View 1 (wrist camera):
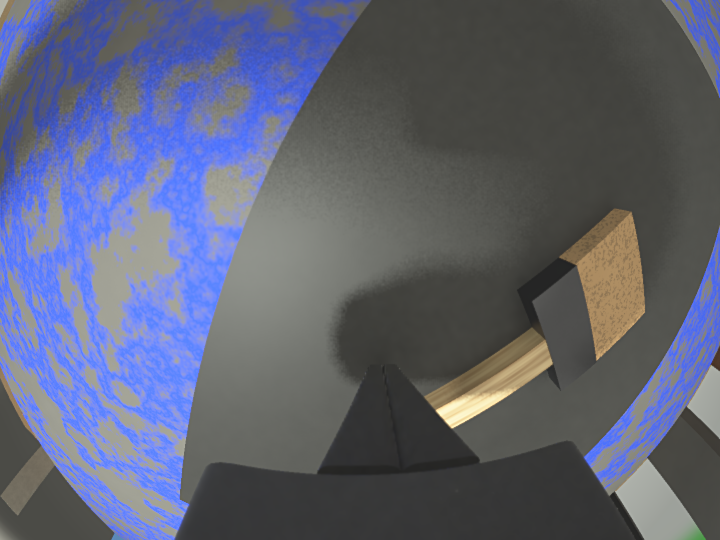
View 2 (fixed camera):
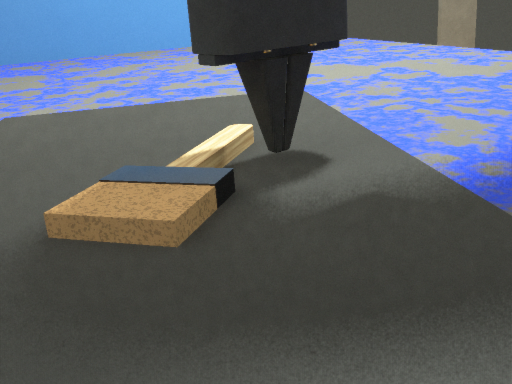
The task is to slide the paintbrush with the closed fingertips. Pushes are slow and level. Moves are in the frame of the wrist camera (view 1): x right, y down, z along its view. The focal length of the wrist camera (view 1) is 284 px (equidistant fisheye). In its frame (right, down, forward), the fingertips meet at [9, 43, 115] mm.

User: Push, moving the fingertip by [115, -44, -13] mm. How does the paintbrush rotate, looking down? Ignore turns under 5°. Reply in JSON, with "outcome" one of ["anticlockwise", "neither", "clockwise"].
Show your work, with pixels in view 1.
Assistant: The push goes from [382, 370] to [610, 267].
In view 1, it goes mostly right.
The center of mass is at [551, 339].
The push's line passes above the center of mass.
Pushing right, above the center of mass, turns it clockwise.
Answer: {"outcome": "clockwise"}

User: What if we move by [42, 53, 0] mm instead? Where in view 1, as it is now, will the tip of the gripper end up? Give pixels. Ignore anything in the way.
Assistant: [460, 459]

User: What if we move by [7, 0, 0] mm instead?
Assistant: [399, 370]

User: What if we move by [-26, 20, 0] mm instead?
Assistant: [322, 411]

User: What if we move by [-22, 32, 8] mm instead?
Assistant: [333, 424]
